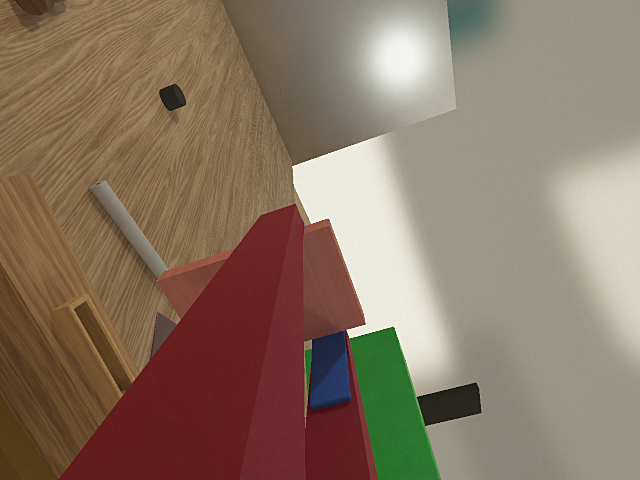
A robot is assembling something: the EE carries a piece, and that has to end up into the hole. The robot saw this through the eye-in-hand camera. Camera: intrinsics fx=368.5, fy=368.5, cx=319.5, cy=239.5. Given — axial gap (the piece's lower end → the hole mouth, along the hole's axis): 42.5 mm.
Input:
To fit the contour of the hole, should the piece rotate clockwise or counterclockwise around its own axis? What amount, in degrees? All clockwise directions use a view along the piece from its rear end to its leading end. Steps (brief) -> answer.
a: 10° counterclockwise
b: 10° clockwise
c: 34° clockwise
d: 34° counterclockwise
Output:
Across its leading end, its midline runs from [159, 276] to [212, 361]
Matched to the hole, that would run from [163, 272] to [210, 367]
So it's rolled about 10° counterclockwise
Answer: b
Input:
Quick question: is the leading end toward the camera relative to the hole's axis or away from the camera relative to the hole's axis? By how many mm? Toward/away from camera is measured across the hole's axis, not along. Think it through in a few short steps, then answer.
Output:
Leading end at [187, 321], hole at [107, 350]
Gap along the axis ≈ 42.5 mm
Pushed straight in, it lands at [94, 349]
Its miss has a component of 12.0 px toward the camera
Scale that way ≈ 1.89 px/mm
Offset = 12.0 / 1.89 = 6.3 mm
Answer: Toward, 6.3 mm
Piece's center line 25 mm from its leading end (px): [246, 304]
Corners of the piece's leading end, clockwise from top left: [162, 271], [214, 355], [210, 367], [155, 281]
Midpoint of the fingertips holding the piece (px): [308, 278]
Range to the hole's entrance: 18.6 cm
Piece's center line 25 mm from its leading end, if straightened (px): [246, 304]
